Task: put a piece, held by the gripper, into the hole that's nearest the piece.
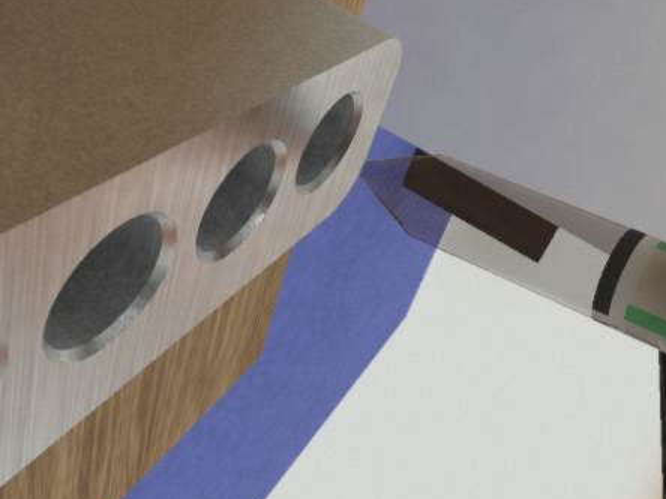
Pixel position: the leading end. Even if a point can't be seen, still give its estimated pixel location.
(367, 169)
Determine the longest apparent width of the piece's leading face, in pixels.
21
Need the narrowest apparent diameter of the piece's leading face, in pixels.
12
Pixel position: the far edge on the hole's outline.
(344, 151)
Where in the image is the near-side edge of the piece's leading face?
(361, 167)
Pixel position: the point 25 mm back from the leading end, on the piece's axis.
(468, 213)
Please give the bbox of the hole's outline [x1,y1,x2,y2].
[299, 97, 359, 189]
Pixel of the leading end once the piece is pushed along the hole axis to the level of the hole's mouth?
(339, 153)
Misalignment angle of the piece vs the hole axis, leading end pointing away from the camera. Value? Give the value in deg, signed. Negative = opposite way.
18.5
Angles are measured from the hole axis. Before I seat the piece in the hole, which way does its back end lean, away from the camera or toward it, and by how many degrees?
Toward the camera, by 18.5 degrees.
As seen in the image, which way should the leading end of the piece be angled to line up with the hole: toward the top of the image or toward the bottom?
top
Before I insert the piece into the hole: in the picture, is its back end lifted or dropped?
Lifted
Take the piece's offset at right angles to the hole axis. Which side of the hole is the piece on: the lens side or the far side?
the far side
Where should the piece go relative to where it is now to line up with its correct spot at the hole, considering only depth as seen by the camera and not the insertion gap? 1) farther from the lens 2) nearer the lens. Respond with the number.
2
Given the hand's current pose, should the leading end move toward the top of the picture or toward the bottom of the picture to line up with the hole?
up
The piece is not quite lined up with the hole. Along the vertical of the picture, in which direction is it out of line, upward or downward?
Downward
